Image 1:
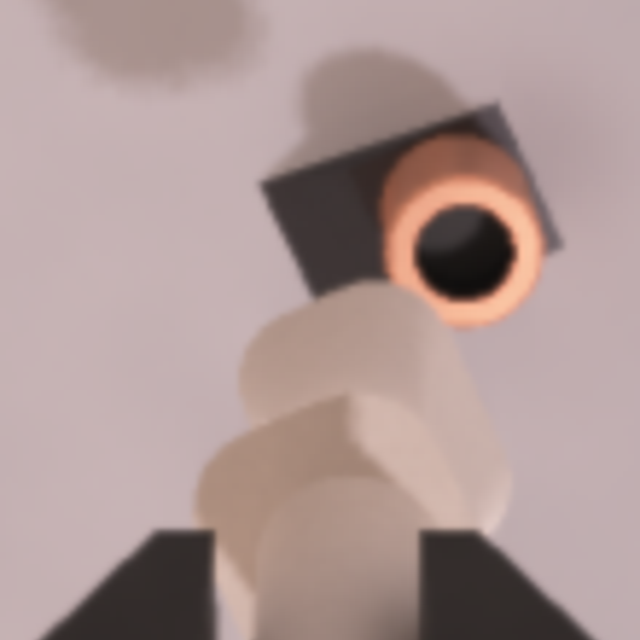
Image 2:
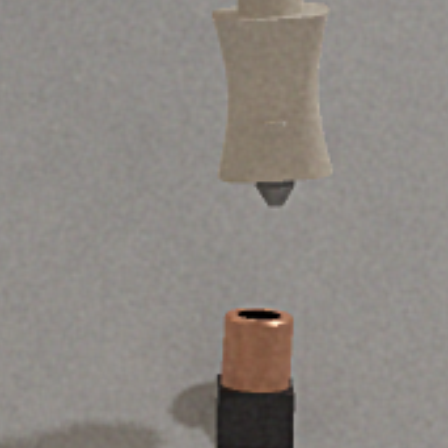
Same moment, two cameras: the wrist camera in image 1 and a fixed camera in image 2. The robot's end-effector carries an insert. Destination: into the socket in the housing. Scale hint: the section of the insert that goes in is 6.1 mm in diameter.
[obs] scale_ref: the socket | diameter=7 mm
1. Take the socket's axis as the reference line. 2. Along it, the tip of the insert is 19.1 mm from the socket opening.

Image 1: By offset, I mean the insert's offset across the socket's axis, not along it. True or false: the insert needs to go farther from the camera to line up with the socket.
False
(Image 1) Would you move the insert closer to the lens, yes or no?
Yes
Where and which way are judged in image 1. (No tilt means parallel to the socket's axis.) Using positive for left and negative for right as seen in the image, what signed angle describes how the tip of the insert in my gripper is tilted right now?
-3°
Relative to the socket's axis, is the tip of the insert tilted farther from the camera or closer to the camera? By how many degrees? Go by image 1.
farther, 5°
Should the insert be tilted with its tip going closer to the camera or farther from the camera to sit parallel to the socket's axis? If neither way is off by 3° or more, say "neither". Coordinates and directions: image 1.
closer
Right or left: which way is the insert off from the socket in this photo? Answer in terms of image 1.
It's off to the left.
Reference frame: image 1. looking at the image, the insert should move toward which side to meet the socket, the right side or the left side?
the right side
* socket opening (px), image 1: (465, 253)
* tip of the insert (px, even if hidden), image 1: (378, 408)
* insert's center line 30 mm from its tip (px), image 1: (353, 571)
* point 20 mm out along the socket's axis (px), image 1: (482, 347)
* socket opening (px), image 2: (259, 314)
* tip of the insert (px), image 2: (275, 205)
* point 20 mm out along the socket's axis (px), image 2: (267, 190)
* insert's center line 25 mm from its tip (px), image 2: (271, 44)
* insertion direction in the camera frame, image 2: [-0.03, 0.95, 0.30]
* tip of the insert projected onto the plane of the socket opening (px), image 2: (268, 325)
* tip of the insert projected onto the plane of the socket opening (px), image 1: (372, 312)
